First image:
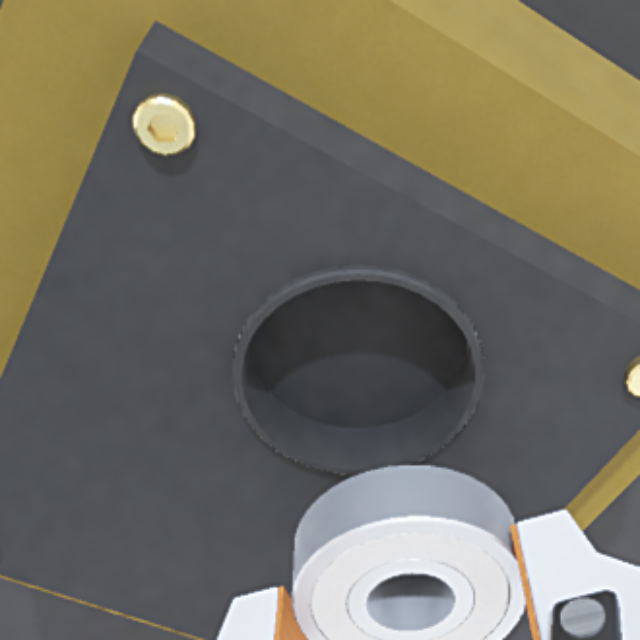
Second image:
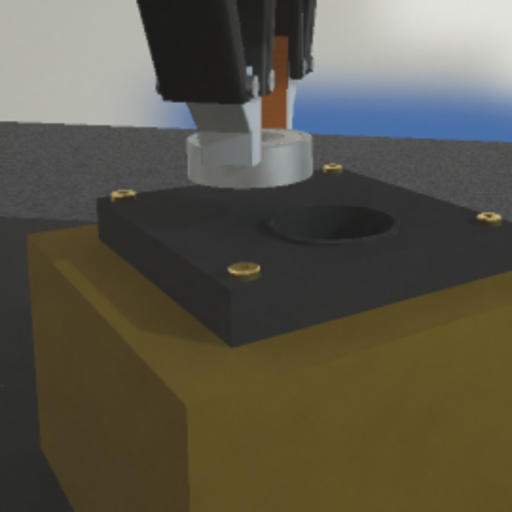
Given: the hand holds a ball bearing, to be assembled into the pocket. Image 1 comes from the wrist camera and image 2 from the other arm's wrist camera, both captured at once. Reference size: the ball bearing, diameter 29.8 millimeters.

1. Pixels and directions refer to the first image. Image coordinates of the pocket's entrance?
[359, 382]

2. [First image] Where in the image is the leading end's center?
[406, 548]

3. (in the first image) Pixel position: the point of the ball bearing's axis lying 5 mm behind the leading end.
[408, 576]

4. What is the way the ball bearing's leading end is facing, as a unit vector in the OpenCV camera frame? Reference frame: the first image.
[-0.06, -0.60, 0.79]

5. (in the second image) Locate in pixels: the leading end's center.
[251, 173]

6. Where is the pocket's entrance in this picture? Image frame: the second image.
[333, 221]

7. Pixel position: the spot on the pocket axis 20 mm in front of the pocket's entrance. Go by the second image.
[334, 140]

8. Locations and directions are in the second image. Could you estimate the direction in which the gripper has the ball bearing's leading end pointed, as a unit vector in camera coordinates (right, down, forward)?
[-0.01, 0.98, 0.19]

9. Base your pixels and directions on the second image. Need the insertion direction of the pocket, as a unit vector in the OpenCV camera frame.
[-0.03, 0.98, 0.18]

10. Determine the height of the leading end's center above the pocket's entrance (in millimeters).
11.0 mm

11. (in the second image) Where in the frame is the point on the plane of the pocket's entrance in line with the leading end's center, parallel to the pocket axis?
[251, 217]

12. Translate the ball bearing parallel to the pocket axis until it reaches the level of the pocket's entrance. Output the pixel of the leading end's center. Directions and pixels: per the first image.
[401, 491]

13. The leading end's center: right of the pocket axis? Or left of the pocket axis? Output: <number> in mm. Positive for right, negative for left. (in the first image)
5.0

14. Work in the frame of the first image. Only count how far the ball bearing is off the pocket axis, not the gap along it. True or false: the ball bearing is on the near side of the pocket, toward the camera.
False

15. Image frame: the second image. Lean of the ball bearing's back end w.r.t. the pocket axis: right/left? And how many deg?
left, 1 degree

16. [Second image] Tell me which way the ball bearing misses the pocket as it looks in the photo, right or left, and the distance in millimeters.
Left, 19.9 millimeters
